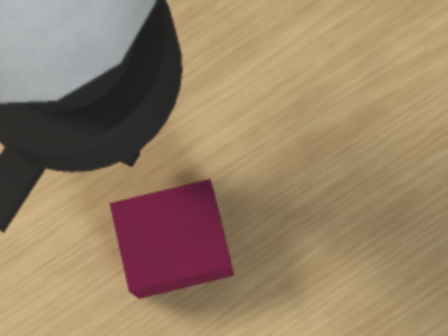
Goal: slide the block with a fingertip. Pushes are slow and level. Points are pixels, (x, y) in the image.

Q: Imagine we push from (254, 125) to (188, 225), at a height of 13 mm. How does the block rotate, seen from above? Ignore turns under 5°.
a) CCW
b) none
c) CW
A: b

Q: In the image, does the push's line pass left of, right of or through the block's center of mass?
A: Through it

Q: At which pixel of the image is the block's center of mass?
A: (173, 240)

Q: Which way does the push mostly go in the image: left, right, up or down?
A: down
